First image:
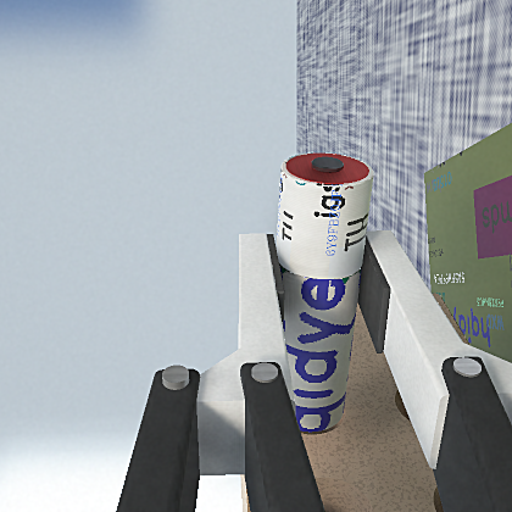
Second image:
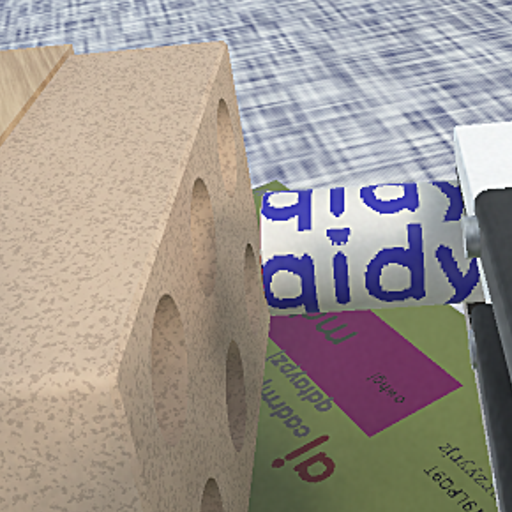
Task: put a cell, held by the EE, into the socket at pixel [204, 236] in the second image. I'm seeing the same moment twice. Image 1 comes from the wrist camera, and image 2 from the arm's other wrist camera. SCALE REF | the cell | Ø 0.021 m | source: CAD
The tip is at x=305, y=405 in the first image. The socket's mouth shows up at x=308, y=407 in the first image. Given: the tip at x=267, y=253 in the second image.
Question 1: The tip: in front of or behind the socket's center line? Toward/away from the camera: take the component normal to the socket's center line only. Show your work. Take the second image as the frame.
The second image: tip at x=267, y=253, socket at x=204, y=236
The first image: tip at x=305, y=405, socket at x=308, y=407
Let g be the gap along the axis, d the offset away from the second image's camera, and s the offset downward in the second image
s ≈ 4.0 mm
In the second image it looks 10.2 mm out along the axis: 0.98 g + 0.2 d = 10.2
In the first image it looks 0.6 mm out along the axis: 0.74 g + 0.62 d - 0.24 s = 0.6
Solving: g = 13.1 mm, d = -13.1 mm
Final answer: in front
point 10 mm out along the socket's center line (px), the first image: x=310, y=381
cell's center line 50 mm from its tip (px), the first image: x=320, y=244
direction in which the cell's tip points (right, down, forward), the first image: [-0.02, 0.90, 0.44]
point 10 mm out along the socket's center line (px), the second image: x=258, y=231
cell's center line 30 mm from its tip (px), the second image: x=442, y=242
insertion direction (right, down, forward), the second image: [-1.00, 0.09, 0.01]
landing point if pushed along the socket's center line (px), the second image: x=190, y=260
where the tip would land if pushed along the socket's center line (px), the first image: x=303, y=440
